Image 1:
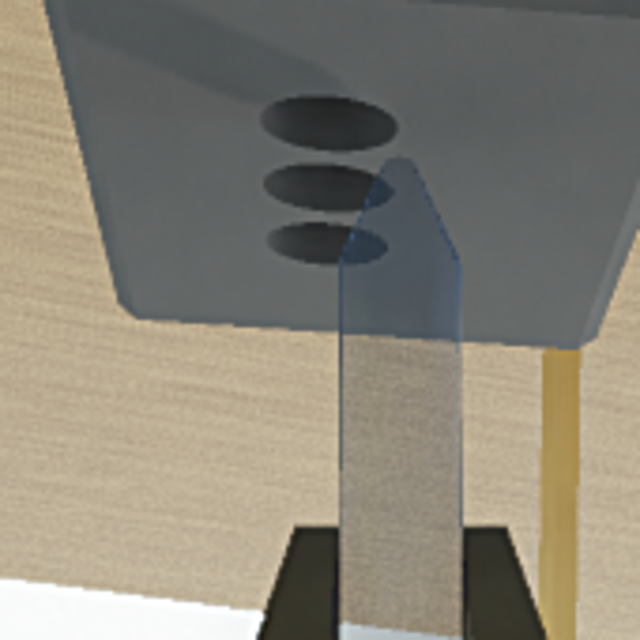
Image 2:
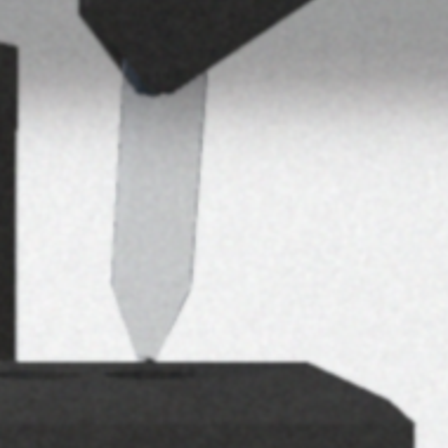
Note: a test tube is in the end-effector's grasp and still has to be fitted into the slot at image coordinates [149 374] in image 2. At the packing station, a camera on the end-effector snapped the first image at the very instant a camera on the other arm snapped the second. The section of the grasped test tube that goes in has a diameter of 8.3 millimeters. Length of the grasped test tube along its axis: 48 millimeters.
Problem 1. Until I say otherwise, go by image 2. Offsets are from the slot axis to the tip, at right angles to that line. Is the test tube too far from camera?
No
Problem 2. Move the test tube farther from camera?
Yes
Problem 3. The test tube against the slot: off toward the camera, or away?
toward the camera
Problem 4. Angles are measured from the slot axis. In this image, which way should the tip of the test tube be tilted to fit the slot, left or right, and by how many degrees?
Right, 3 degrees
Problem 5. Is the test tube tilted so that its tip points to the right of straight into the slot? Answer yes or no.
no
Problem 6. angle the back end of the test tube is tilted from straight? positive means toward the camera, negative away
+3°
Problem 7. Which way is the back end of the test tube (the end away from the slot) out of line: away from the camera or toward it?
Toward it
